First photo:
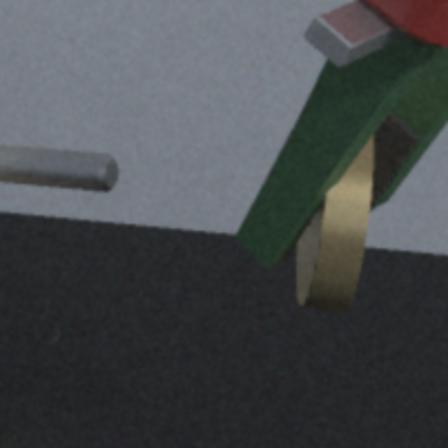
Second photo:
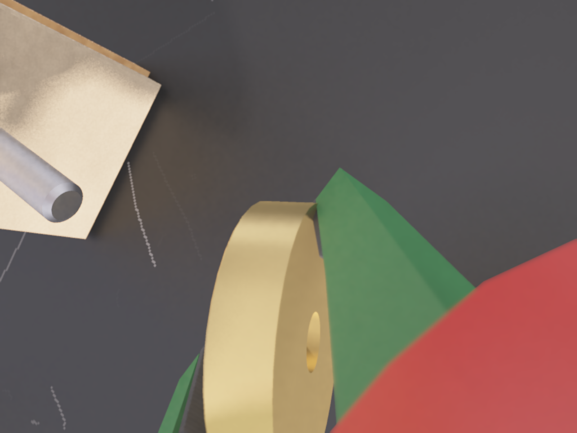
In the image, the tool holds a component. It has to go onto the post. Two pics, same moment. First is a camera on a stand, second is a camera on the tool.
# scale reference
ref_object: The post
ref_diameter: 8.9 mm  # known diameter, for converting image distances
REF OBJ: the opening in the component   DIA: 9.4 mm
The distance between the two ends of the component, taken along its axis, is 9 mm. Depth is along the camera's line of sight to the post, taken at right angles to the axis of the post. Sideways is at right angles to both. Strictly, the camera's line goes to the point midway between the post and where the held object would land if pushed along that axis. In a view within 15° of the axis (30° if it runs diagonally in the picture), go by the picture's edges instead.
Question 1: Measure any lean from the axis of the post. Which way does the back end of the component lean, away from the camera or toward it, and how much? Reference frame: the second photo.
Away from the camera, 2 degrees.
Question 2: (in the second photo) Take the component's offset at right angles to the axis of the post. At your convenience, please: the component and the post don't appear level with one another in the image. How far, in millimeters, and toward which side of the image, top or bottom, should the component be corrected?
Toward the bottom, 2.4 mm
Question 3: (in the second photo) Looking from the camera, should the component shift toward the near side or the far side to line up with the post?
Near side
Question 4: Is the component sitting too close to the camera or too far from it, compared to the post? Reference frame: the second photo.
Too far
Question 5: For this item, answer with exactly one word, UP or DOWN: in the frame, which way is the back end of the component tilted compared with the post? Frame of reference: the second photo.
UP
